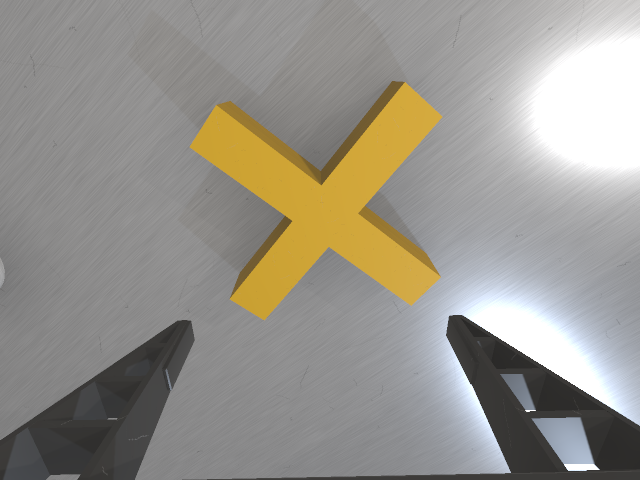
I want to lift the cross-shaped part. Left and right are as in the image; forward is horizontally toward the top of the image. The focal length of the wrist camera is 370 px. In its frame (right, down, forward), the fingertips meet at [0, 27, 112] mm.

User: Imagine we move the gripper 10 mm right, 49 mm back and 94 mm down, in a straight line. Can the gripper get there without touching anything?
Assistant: No.

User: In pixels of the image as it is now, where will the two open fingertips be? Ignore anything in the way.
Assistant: [270, 297] and [401, 295]

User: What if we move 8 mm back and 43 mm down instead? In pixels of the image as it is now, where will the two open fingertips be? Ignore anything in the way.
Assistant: [226, 281] and [411, 278]

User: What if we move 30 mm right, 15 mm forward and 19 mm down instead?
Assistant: [295, 259] and [525, 254]

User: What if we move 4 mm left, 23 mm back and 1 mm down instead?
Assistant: [192, 384] and [425, 380]
